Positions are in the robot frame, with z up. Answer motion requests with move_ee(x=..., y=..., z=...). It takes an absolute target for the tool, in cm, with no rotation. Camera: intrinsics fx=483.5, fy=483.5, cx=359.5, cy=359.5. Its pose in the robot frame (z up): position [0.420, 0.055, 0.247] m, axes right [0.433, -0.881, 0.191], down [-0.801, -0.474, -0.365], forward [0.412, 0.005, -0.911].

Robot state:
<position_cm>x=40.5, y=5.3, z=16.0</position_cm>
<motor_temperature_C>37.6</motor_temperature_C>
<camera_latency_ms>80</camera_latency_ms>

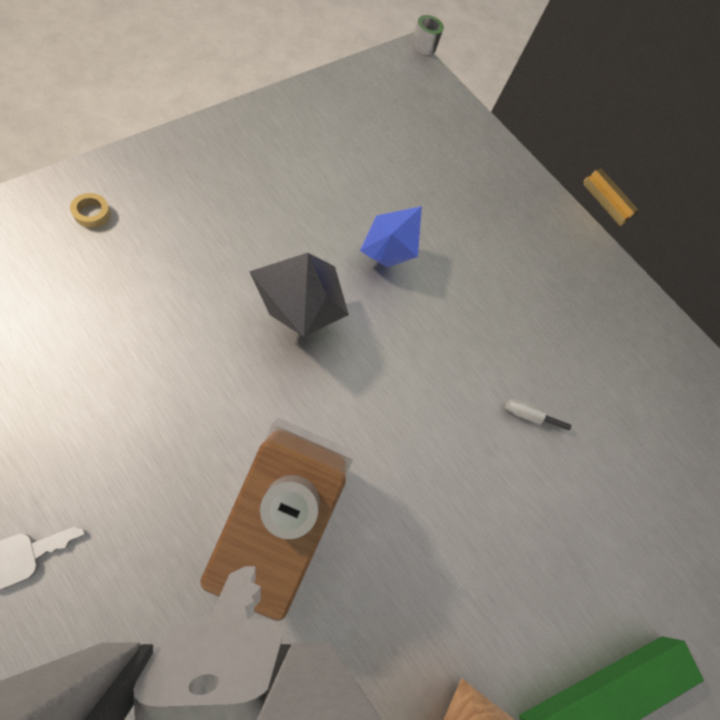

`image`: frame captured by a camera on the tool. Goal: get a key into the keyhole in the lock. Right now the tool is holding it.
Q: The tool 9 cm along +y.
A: move_ee(x=40.5, y=14.3, z=16.0)
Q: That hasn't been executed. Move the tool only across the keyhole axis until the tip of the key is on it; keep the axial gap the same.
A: move_ee(x=39.9, y=4.9, z=15.7)
